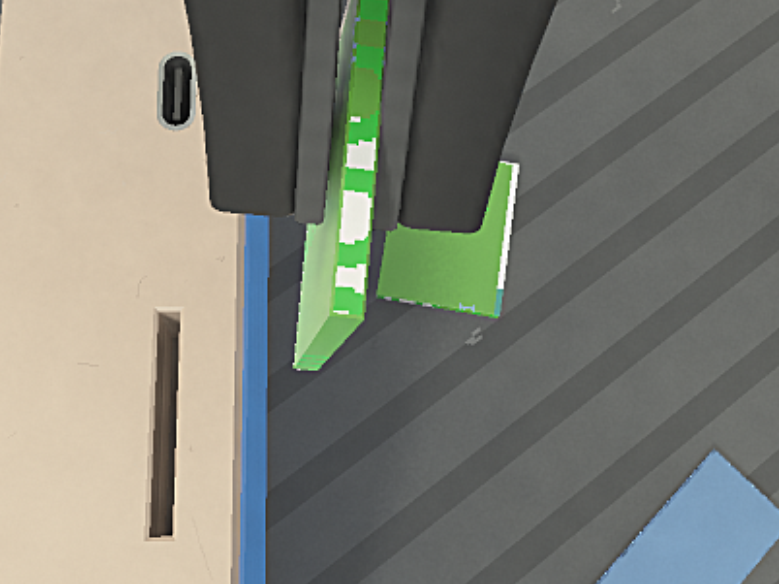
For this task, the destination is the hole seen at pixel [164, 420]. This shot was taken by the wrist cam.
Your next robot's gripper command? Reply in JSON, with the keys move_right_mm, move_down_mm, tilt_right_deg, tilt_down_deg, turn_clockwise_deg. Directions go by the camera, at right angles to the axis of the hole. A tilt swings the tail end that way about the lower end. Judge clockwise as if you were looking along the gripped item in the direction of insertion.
{"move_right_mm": -15.9, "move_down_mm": 13.5, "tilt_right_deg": -5, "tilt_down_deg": -6, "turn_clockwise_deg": -5}

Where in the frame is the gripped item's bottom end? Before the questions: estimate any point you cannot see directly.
(317, 240)

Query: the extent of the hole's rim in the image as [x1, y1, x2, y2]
[148, 310, 179, 536]

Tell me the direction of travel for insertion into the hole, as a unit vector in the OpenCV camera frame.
[-0.06, 0.28, 0.96]

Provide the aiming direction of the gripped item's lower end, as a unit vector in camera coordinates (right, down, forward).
[-0.14, 0.18, 0.97]

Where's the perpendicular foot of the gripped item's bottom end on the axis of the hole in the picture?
(132, 383)

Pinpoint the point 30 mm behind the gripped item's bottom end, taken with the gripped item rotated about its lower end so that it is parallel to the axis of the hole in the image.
(321, 87)

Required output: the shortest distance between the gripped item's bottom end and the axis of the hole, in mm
21 mm
